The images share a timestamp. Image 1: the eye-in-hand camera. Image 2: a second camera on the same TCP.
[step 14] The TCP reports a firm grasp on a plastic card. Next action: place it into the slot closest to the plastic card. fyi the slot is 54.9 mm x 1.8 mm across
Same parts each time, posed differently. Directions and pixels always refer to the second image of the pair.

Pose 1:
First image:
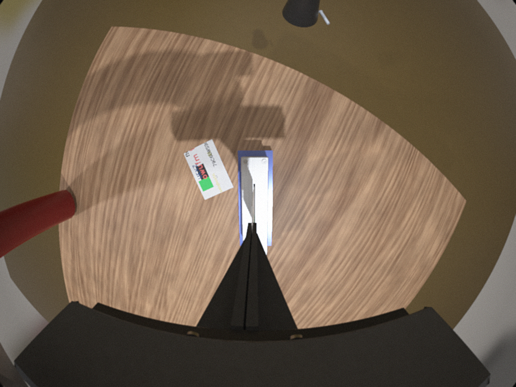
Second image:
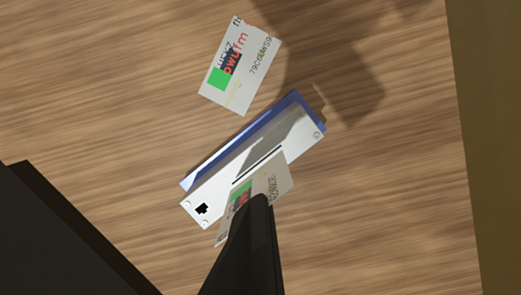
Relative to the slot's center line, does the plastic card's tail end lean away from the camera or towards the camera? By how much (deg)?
0°

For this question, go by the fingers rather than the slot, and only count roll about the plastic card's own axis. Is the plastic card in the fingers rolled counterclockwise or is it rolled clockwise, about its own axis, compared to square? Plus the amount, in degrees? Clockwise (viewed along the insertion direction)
0°

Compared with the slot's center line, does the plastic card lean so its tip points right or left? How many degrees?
0°

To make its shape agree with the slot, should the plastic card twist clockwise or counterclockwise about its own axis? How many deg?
0°

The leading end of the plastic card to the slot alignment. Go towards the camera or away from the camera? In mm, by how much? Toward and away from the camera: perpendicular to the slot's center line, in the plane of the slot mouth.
0.0 mm
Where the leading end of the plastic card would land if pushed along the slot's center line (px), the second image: (256, 165)
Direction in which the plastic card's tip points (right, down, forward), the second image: [0.00, -0.21, 0.98]

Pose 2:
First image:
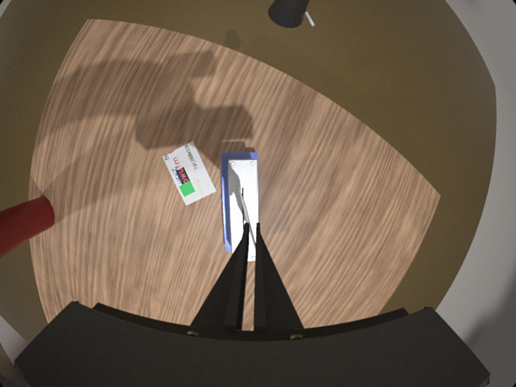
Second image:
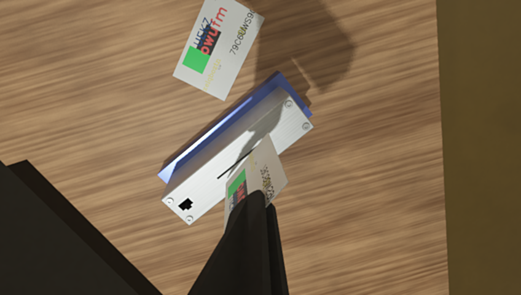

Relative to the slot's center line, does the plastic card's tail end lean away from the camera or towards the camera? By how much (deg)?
0°

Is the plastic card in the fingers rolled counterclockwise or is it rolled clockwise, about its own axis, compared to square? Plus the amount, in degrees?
12° counterclockwise

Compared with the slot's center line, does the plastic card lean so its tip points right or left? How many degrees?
1° right

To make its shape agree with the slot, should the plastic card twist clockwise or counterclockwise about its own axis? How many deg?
12° clockwise

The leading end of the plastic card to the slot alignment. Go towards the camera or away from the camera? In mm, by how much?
1.6 mm away
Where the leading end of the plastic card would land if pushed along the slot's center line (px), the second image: (246, 155)
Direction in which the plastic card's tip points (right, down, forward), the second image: [-0.09, -0.33, 0.94]

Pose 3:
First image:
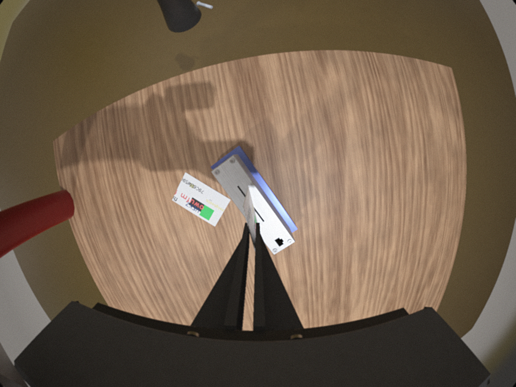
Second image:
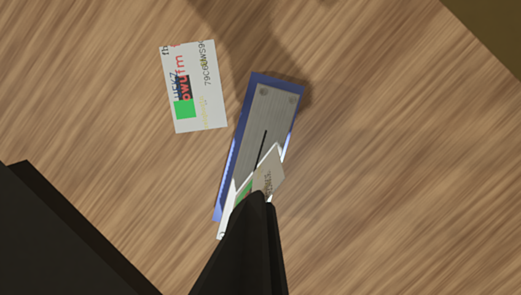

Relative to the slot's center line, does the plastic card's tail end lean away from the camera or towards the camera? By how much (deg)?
0°

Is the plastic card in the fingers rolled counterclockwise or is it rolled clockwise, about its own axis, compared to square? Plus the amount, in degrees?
14° counterclockwise

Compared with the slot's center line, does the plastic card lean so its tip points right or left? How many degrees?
0°

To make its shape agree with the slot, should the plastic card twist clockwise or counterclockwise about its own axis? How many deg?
21° counterclockwise

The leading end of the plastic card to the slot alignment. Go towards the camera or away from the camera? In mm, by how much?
5.5 mm towards
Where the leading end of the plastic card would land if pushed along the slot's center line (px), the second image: (255, 168)
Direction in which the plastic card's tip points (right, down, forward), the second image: [0.00, -0.21, 0.98]

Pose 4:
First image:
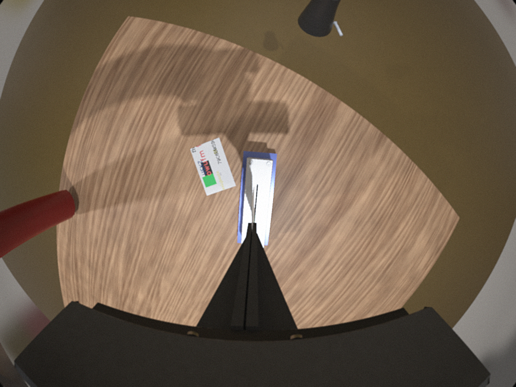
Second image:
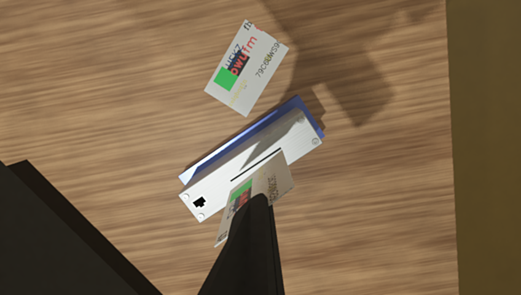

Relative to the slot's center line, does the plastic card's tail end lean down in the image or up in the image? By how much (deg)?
0°

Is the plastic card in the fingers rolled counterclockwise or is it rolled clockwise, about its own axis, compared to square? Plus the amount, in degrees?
0°

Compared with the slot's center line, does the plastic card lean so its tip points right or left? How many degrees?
0°

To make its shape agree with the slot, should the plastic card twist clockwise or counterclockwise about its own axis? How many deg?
5° clockwise

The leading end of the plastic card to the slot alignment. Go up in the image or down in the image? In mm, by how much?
2.9 mm down
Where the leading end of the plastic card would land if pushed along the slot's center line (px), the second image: (256, 161)
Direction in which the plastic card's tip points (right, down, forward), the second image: [0.00, -0.21, 0.98]
